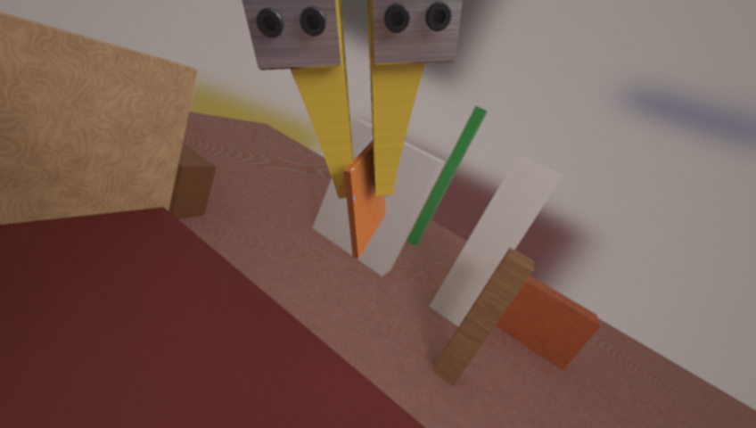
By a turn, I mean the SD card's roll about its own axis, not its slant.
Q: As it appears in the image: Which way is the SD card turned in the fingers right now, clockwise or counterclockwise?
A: clockwise
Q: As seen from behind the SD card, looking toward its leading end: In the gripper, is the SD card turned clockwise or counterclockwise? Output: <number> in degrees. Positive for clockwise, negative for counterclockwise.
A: 26
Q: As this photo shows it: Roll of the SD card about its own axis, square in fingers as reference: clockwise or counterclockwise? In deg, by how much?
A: clockwise, 26 degrees
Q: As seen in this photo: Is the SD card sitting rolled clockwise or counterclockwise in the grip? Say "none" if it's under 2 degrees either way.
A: clockwise
